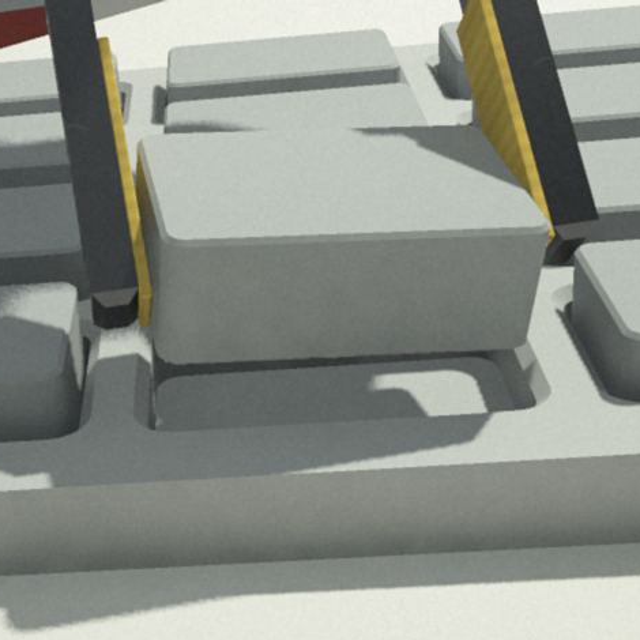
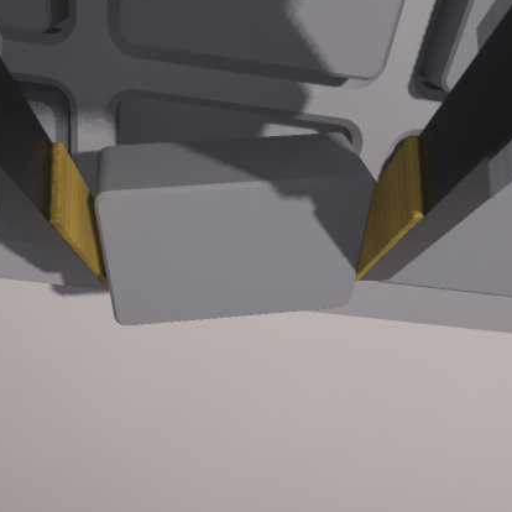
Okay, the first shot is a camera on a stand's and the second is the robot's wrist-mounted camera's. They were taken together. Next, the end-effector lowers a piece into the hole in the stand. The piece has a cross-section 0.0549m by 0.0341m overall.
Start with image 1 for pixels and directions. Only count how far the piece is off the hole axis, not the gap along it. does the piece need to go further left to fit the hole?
no
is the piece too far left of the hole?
yes
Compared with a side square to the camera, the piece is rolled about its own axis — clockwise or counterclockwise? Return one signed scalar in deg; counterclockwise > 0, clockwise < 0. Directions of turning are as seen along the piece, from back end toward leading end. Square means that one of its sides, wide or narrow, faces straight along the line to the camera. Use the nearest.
16
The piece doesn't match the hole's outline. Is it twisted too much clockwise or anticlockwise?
anticlockwise
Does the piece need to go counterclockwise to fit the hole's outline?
No
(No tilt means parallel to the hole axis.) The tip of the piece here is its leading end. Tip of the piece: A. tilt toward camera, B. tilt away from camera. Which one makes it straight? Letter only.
A
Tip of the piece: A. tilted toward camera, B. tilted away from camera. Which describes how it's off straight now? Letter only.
B
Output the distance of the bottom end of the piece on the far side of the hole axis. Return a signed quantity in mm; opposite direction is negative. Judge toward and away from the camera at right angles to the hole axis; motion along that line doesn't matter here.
-0.6
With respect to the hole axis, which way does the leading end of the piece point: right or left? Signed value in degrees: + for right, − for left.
-8
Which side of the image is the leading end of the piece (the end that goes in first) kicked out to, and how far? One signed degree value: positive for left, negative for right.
8°
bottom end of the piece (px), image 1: (320, 296)
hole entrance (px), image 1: (330, 356)
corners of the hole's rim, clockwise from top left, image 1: (151, 317), (494, 293), (542, 402), (145, 426)
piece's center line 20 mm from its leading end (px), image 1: (334, 181)
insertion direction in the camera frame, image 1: [0.11, 0.89, 0.44]
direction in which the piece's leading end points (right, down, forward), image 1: [-0.01, 0.84, 0.55]
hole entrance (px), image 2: (227, 189)
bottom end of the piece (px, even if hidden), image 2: (223, 207)
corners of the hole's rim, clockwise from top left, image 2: (114, 96), (358, 129), (320, 265), (110, 241)
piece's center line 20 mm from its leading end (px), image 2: (236, 256)
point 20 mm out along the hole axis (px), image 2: (230, 222)
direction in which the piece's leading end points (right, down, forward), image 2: [-0.12, -0.69, 0.71]
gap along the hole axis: 10.8 mm
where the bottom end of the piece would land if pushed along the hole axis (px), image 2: (222, 190)
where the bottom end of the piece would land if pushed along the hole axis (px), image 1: (323, 358)
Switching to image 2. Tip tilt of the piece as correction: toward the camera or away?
As correction, the tip should be tilted 8° away from the camera.
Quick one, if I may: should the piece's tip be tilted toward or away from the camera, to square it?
Away
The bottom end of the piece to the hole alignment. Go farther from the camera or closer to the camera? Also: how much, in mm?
closer, 0.3 mm
